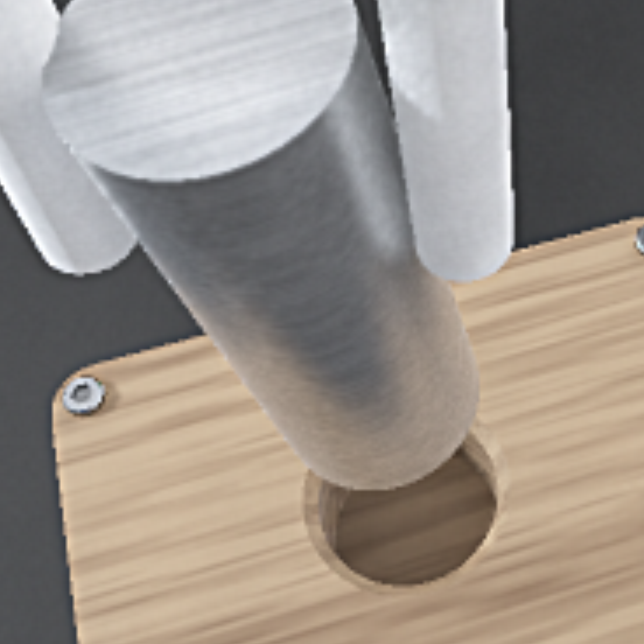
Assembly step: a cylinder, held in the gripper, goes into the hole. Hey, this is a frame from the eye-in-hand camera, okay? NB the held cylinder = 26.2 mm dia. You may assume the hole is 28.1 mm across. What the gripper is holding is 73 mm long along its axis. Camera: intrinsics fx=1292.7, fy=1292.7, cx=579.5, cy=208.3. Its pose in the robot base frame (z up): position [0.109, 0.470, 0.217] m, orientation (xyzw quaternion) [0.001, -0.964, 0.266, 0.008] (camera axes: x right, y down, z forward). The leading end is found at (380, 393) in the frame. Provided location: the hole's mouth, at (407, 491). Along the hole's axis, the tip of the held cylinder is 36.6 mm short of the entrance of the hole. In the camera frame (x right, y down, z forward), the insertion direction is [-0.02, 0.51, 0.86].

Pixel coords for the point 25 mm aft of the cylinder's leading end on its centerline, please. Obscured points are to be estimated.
(336, 307)

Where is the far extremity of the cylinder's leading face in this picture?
(355, 309)

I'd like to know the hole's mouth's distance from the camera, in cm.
20.6 cm

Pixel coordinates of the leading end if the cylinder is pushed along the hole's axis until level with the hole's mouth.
(408, 485)

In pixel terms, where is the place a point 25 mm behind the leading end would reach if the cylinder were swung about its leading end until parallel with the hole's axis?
(355, 308)

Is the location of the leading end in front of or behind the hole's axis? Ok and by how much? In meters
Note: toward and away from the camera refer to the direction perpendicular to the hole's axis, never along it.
behind, 0.001 m

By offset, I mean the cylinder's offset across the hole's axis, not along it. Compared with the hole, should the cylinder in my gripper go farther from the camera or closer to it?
It should go closer to the camera.

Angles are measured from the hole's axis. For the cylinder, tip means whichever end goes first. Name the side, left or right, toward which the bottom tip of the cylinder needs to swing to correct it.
left

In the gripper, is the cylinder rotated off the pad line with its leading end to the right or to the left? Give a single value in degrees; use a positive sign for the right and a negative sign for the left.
5

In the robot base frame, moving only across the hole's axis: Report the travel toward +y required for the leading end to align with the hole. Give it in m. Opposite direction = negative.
0.001

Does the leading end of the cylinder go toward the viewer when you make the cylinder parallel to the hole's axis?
no

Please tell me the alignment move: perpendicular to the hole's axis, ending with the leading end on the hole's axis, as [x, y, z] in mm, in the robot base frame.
[0.1, 1.0, 0.0]

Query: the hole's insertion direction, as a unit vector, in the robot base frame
[0.00, 0.00, -1.00]
